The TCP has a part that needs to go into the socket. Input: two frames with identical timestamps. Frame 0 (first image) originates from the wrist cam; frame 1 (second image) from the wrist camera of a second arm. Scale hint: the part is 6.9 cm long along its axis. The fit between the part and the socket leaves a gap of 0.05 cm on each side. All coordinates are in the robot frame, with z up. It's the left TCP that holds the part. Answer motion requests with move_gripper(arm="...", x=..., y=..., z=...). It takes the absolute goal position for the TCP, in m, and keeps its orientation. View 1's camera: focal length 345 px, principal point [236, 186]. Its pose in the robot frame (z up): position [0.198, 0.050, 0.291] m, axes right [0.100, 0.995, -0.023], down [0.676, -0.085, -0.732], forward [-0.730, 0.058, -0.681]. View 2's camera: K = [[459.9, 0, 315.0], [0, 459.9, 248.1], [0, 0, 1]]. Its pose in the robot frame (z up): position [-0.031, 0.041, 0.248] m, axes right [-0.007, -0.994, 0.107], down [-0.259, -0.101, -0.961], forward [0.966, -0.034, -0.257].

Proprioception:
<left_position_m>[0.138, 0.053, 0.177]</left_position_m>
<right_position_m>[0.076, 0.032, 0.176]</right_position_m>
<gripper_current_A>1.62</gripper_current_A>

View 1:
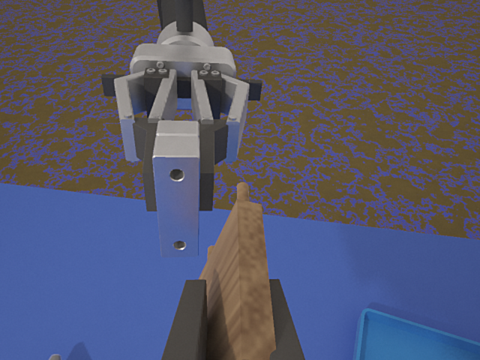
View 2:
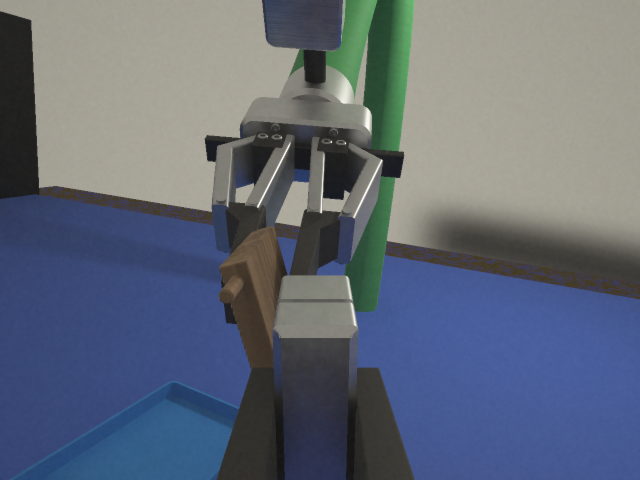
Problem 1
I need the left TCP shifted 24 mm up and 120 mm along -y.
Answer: move_gripper(arm="left", x=0.138, y=-0.067, z=0.201)
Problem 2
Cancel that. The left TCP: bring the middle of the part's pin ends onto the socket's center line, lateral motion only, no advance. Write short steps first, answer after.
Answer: Now at [0.138, 0.053, 0.177]
Move by [0.000, -0.021, 0.002]
x: 0.138 + 0.000 = 0.138
y: 0.053 - 0.021 = 0.032
z: 0.177 + 0.002 = 0.179
So: move_gripper(arm="left", x=0.138, y=0.032, z=0.179)
